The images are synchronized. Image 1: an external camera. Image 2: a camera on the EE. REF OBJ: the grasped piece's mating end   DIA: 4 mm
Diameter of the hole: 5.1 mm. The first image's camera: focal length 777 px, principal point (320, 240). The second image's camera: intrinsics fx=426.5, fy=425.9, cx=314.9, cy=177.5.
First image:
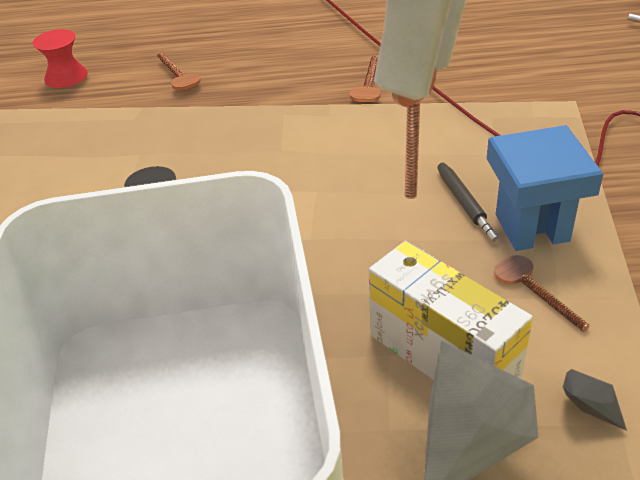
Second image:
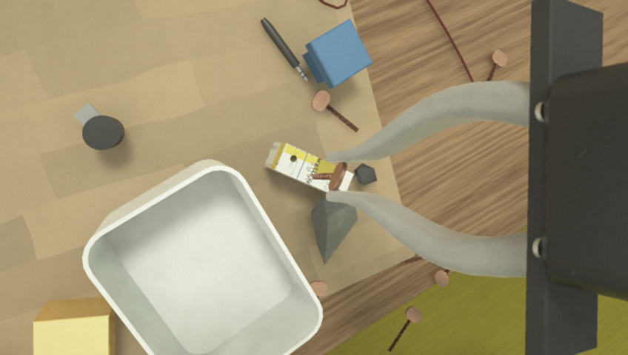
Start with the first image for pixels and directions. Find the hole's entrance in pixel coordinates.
(409, 261)
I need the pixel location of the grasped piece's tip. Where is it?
(410, 196)
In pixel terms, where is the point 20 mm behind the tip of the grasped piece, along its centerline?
(412, 140)
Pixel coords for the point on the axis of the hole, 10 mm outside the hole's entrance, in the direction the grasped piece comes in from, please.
(410, 240)
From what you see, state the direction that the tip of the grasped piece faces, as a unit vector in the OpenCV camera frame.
[0.05, 0.80, 0.60]
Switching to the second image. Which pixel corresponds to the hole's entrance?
(293, 158)
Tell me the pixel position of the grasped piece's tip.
(314, 176)
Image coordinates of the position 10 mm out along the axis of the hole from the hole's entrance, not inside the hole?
(297, 159)
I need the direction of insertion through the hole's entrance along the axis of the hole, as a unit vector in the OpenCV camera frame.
[-0.33, -0.10, 0.94]
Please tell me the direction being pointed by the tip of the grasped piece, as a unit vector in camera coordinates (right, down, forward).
[-0.31, -0.01, 0.95]
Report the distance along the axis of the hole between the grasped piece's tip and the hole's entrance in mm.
37.4 mm
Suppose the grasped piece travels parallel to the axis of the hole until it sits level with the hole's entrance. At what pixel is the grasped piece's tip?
(296, 171)
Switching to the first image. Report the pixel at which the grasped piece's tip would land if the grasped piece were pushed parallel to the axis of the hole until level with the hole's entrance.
(409, 279)
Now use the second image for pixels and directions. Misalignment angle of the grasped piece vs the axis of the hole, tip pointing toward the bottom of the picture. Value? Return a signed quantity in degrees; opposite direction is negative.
5
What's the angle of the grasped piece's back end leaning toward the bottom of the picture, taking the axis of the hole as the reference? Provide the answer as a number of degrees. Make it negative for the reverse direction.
-5
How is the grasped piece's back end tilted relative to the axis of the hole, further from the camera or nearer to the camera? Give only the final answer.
nearer
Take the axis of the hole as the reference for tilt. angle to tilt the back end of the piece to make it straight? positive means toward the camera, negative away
-2°
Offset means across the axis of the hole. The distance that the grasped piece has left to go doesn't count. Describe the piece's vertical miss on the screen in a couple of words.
Too far down
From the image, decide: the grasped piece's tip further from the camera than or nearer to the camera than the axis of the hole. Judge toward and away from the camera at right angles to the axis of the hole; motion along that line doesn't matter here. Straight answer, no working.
further
